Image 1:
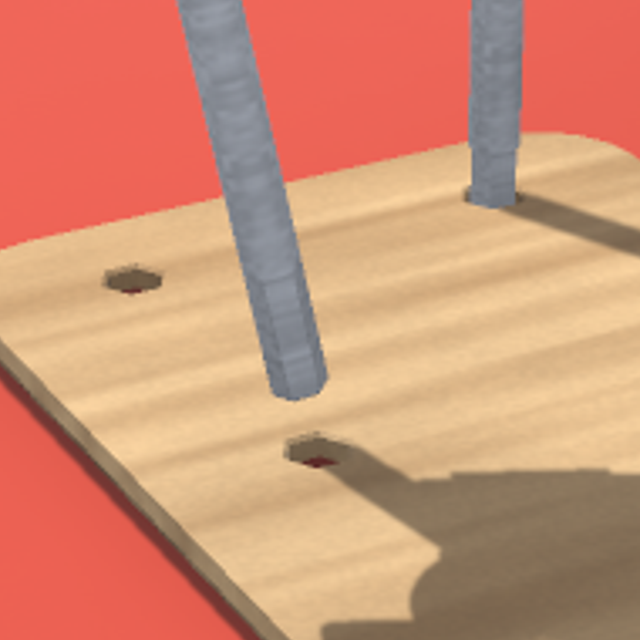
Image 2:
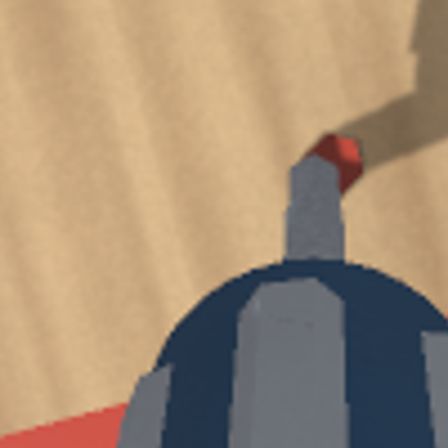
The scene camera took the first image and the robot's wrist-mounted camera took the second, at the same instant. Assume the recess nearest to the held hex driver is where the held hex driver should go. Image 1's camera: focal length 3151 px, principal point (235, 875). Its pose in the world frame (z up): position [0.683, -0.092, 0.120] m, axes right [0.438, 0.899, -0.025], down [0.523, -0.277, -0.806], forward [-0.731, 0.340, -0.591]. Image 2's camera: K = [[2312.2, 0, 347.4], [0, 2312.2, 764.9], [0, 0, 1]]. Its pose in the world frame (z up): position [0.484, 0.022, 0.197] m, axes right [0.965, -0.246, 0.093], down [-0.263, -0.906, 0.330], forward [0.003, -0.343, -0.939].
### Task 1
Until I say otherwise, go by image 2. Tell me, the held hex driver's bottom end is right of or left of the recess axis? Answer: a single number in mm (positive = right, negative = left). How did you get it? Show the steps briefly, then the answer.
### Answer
Tip at (314, 180), recess at (334, 165)
Gap along the axis ≈ 4.1 mm
Pushed straight in, it lands at (310, 176)
Its miss has a component of 24.9 px left
Scale that way ≈ 12.35 px/mm
Offset = 24.9 / 12.35 = 2.0 mm
So: -2.0
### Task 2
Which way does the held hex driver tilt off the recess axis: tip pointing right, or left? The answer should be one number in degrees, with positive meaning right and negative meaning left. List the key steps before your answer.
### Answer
Tip at (314, 180)
50 mm back along its center line: (314, 415)
If it were straight, that would be at (381, 259)
The difference has a component of 65.5 px left
At about 16.73 px/mm, that's 65.5 / 16.73 = 3.9 mm
Its rear end leans asin(3.9 / 50) = 4° that way, so its tip points right
So: 4
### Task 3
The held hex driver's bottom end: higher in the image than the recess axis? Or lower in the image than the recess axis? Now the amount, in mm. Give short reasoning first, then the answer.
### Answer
Tip at (314, 180), recess at (334, 165)
Gap along the axis ≈ 4.1 mm
Pushed straight in, it lands at (310, 176)
Its miss has a component of 10.3 px down in the image
Scale that way ≈ 12.75 px/mm
Offset = 10.3 / 12.75 = 0.8 mm
So: Lower, 0.8 mm
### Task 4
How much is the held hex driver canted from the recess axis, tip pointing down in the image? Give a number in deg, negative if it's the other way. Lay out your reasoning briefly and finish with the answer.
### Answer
Tip at (314, 180)
50 mm back along its center line: (314, 415)
If it were straight, that would be at (381, 259)
The difference has a component of 157.1 px down in the image
At about 16.88 px/mm, that's 157.1 / 16.88 = 9.3 mm
Its rear end leans asin(9.3 / 50) = 11° that way, so its tip points up in the image
So: -11
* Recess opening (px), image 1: (318, 449)
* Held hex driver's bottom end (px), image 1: (301, 389)
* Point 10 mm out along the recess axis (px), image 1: (317, 328)
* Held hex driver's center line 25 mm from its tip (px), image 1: (226, 73)
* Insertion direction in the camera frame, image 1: [0.03, 0.81, 0.59]
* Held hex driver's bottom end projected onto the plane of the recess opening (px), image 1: (301, 438)
